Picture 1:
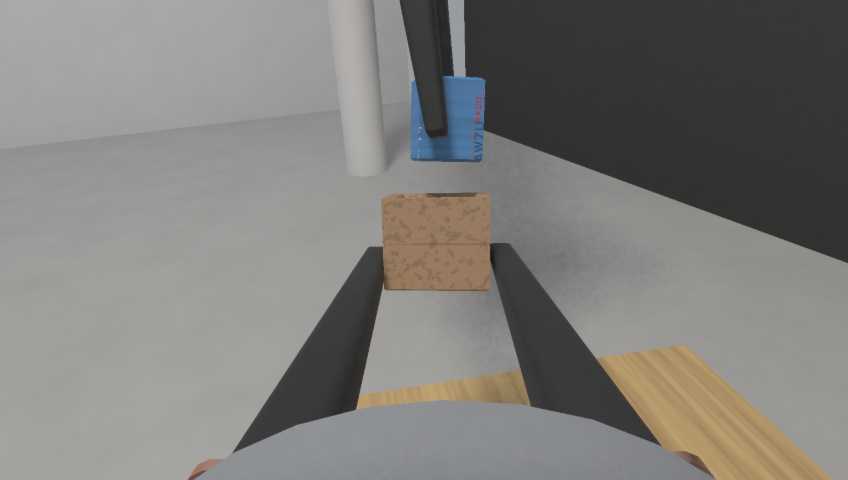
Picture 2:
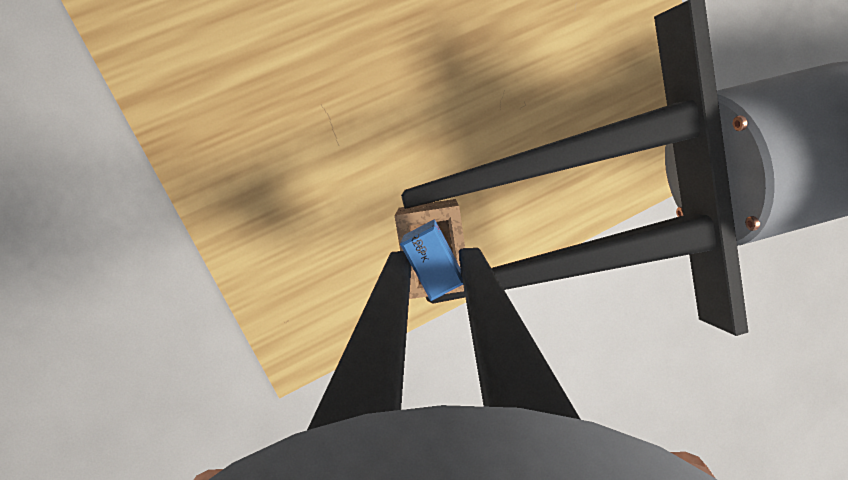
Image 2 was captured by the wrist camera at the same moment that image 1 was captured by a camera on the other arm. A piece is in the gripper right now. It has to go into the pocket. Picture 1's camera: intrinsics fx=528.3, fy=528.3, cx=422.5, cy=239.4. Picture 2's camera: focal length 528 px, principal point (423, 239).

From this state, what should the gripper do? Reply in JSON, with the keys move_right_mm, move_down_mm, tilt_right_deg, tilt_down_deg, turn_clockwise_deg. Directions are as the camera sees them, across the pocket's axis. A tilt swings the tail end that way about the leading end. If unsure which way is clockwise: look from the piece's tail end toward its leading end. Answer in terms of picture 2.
{"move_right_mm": 0.2, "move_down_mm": 2.2, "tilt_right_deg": 0, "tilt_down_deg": 2, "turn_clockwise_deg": 19}

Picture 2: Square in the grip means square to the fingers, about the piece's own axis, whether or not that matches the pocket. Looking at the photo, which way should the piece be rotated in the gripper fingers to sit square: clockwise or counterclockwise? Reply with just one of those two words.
clockwise
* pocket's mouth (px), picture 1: (437, 195)
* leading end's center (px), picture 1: (445, 161)
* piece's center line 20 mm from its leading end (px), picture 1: (447, 84)
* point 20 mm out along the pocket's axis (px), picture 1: (436, 119)
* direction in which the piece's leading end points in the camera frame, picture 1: [-0.02, 0.99, 0.15]
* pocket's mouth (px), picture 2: (433, 253)
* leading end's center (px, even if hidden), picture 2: (432, 251)
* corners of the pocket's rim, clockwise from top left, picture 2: (409, 226), (448, 220), (457, 279), (418, 285)
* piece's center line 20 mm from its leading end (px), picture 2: (432, 263)
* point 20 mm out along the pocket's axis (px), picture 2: (433, 267)
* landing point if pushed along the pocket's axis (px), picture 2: (432, 246)
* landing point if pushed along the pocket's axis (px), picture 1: (446, 195)
